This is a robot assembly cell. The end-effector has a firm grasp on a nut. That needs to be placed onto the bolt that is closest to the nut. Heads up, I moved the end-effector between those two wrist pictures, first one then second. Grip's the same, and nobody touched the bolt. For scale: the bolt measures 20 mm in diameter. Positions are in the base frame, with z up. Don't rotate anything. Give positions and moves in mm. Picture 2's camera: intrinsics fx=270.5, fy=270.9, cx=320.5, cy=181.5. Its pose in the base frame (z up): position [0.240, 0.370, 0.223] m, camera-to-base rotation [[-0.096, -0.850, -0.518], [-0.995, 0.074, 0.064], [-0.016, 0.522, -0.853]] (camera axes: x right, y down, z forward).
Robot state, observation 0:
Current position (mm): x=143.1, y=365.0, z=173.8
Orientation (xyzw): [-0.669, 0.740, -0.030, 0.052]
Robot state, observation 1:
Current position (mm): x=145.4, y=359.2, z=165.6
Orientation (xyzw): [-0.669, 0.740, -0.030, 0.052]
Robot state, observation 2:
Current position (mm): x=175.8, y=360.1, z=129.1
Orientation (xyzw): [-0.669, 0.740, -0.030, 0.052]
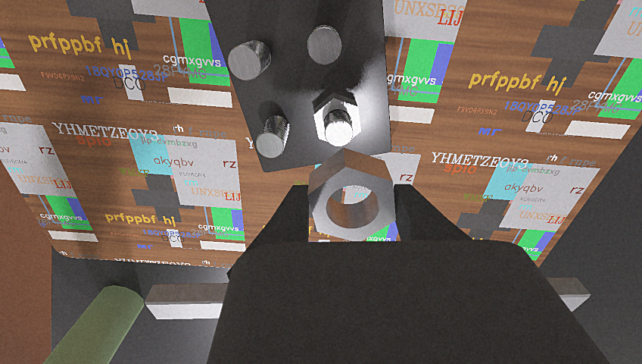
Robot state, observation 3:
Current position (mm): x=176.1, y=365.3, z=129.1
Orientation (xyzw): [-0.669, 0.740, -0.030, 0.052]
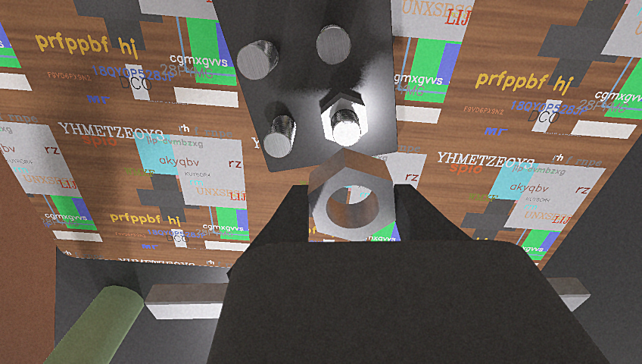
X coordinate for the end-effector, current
176.1
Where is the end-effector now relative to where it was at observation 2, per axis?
x=0.3, y=5.2, z=0.0
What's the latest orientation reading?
[-0.669, 0.740, -0.030, 0.052]
